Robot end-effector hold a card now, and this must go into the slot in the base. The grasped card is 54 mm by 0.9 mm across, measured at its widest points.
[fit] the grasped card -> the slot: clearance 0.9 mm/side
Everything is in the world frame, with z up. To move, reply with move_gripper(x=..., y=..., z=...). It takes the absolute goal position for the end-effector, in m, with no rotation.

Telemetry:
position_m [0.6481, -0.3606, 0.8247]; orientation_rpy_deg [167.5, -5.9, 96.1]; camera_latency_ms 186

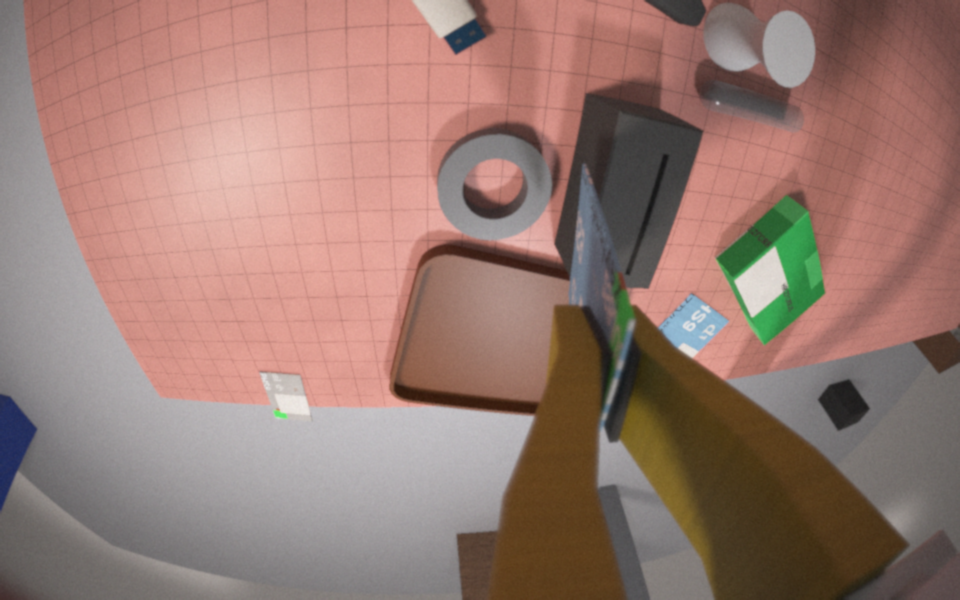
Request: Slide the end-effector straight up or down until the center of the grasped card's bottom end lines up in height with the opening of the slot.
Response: move_gripper(x=0.6481, y=-0.3606, z=0.8170)

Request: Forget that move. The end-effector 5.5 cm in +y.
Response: move_gripper(x=0.6481, y=-0.3056, z=0.8247)
